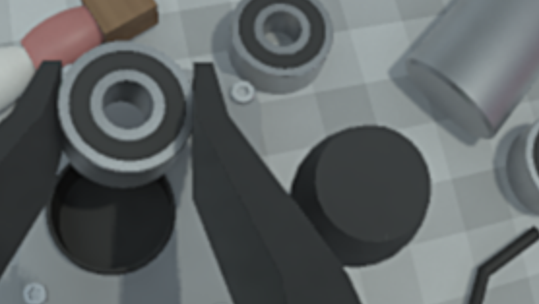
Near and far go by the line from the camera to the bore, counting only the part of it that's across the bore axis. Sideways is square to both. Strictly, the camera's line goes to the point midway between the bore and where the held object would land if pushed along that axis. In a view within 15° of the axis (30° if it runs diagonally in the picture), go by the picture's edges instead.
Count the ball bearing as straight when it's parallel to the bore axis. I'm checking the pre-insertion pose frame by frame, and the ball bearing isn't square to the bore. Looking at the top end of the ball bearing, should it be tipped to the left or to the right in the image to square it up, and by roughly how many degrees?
To the left, about 9.7°
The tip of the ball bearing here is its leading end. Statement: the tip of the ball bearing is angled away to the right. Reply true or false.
false
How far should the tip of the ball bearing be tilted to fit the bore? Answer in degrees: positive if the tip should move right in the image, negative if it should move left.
+9.7°
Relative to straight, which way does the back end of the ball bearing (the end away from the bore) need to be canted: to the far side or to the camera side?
Far side
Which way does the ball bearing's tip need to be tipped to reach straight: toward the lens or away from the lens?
Toward the lens, by 3.8°.
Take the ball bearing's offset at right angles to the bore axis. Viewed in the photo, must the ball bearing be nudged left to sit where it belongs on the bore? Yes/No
Yes
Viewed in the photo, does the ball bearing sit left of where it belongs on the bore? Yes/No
No
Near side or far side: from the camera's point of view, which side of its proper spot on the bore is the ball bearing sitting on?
Far side
